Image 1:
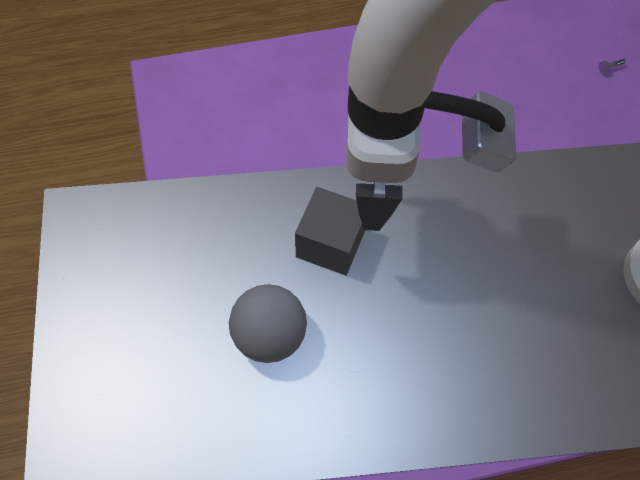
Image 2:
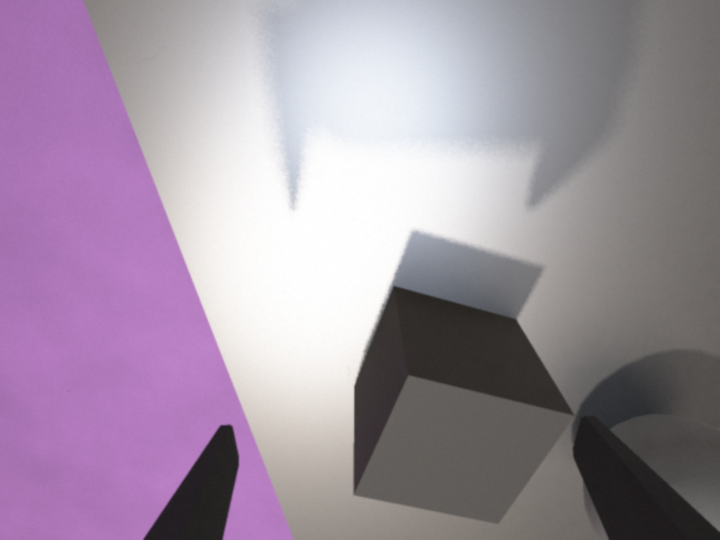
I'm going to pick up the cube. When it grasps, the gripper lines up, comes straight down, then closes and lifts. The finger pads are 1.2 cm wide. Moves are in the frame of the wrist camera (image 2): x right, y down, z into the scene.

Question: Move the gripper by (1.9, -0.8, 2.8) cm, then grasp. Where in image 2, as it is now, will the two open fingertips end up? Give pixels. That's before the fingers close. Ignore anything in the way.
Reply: (323, 379) and (592, 372)

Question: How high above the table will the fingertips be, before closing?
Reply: 5.1 cm

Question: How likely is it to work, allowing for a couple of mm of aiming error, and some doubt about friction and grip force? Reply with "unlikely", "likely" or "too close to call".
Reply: unlikely

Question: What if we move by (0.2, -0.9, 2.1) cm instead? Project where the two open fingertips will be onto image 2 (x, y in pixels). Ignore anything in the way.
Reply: (262, 383) and (545, 376)

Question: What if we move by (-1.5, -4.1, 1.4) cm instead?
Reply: (194, 272) and (495, 264)
